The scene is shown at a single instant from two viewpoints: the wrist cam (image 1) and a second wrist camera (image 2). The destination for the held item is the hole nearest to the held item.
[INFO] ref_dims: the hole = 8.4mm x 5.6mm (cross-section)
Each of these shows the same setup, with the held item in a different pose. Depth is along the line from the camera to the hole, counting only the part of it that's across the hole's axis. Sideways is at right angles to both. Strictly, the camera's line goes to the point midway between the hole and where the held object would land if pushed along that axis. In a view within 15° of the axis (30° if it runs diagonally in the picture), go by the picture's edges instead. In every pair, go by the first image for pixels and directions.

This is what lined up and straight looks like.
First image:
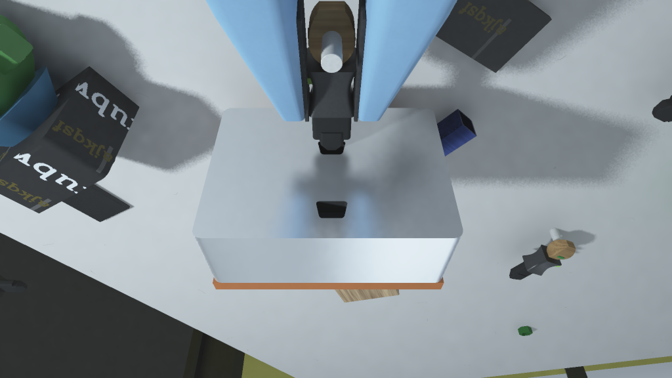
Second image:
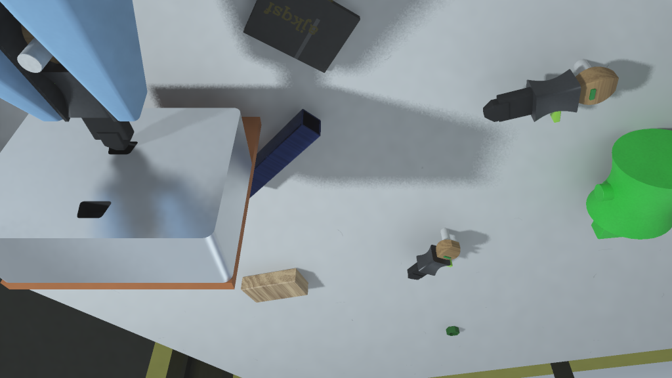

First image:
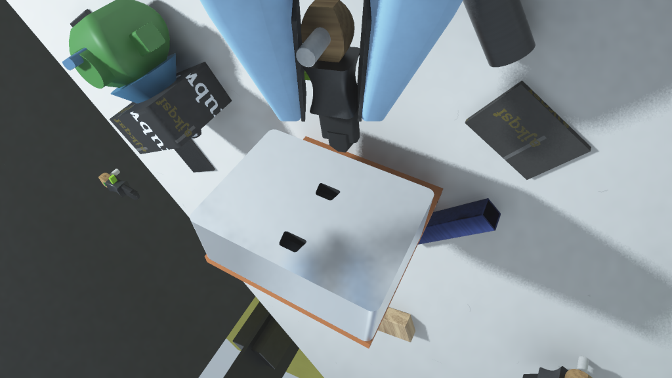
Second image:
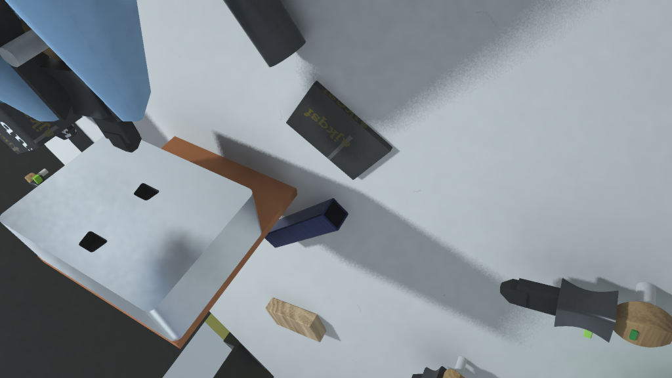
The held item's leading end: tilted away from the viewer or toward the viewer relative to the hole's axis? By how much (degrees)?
toward, 4°
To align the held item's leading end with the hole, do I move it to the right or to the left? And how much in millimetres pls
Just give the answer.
left, 5.0 mm
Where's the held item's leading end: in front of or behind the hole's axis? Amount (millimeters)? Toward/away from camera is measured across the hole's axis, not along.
in front, 2.7 mm
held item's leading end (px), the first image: (342, 149)
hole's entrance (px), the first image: (326, 192)
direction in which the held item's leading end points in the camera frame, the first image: [0.11, 0.68, 0.73]
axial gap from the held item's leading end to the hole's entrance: 23.8 mm

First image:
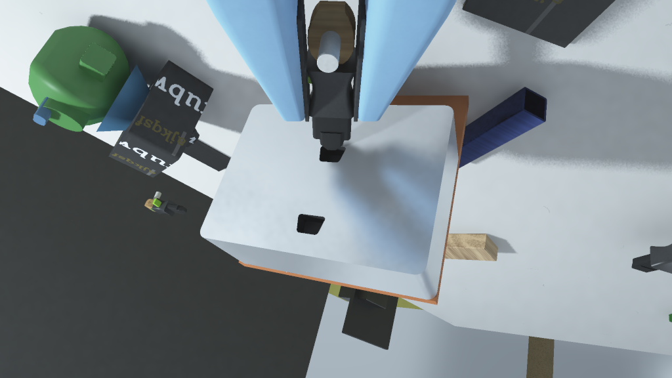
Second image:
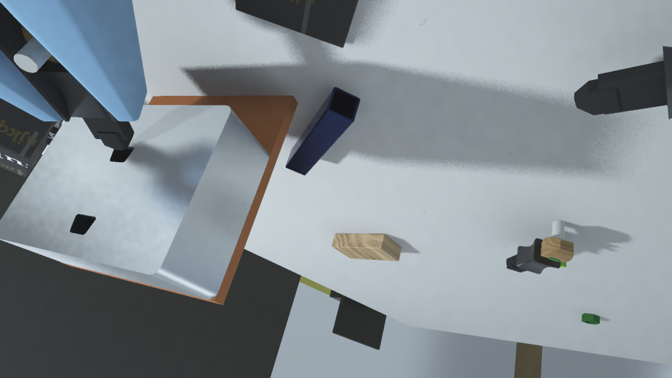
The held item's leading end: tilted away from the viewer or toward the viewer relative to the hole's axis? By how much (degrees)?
toward, 2°
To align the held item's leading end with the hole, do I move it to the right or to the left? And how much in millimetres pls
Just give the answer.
left, 1.2 mm
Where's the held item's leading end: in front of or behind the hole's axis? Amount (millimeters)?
behind, 1.4 mm
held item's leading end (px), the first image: (331, 147)
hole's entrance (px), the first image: (331, 154)
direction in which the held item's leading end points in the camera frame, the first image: [0.00, 0.63, 0.77]
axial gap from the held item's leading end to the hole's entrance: 0.9 mm

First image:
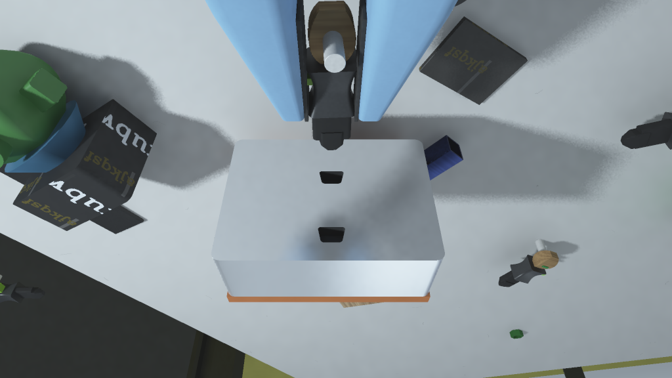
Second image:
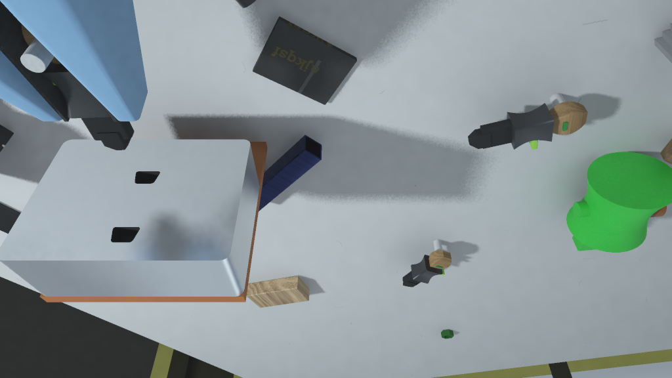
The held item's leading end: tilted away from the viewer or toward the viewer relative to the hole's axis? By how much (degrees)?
0°
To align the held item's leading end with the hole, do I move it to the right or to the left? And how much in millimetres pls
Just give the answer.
0.0 mm
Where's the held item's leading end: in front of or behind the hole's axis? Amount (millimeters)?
in front, 3.8 mm
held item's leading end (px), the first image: (331, 147)
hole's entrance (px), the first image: (331, 177)
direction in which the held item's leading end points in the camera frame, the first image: [0.00, 0.63, 0.77]
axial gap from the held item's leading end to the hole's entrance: 18.1 mm

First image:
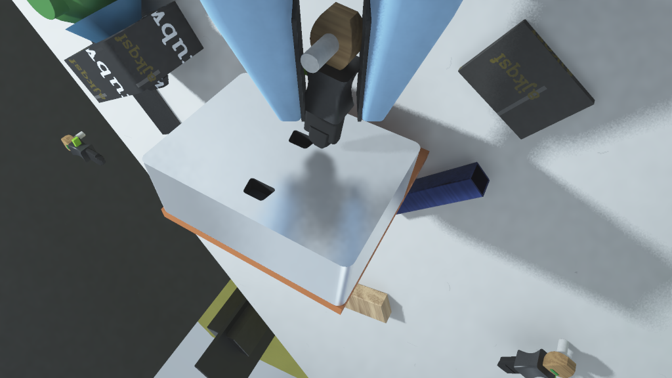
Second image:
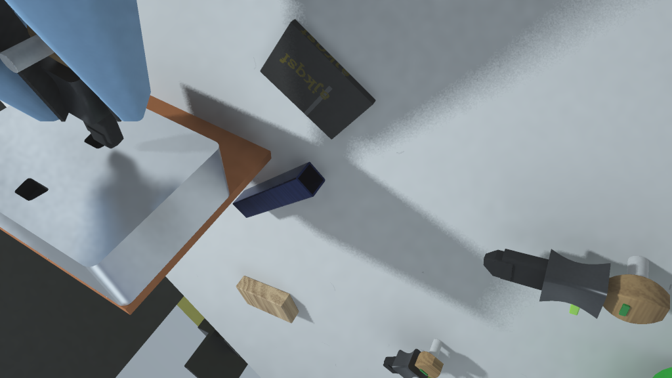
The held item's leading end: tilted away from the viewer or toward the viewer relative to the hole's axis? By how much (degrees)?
away, 3°
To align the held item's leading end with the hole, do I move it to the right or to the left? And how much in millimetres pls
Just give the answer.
left, 5.8 mm
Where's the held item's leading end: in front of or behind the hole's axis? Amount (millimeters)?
in front, 3.7 mm
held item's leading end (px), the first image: (320, 144)
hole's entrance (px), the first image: (301, 139)
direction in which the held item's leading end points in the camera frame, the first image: [-0.14, 0.58, 0.80]
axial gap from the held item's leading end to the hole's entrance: 2.0 mm

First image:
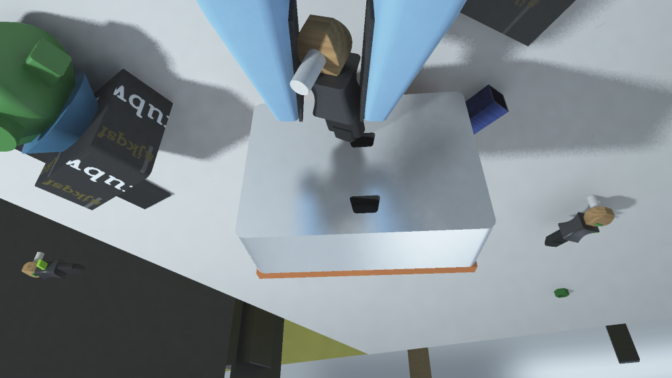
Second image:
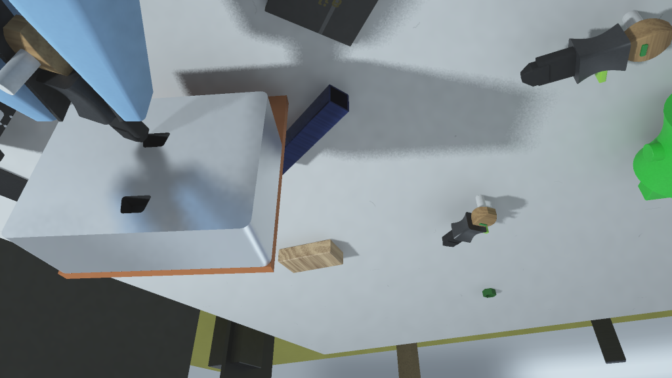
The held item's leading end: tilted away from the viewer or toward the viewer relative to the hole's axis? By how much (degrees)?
away, 6°
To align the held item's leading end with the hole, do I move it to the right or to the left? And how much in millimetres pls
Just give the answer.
right, 3.9 mm
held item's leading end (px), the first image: (349, 138)
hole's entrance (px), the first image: (361, 140)
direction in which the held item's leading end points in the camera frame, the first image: [0.19, 0.45, 0.87]
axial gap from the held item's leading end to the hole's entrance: 1.1 mm
